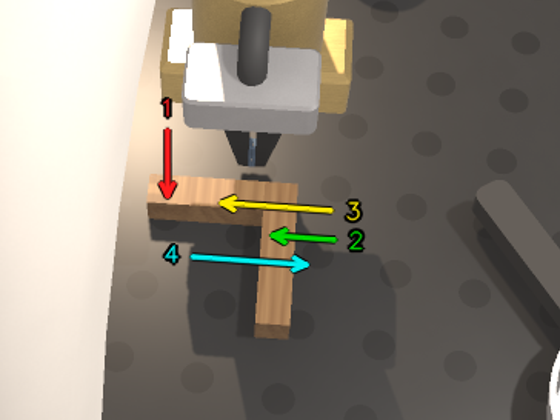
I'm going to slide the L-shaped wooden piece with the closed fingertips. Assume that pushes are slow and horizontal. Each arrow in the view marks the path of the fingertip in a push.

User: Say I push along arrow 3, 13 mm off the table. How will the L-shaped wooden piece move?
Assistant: It slides, and turns counterclockwise by about 40° (seen from above).
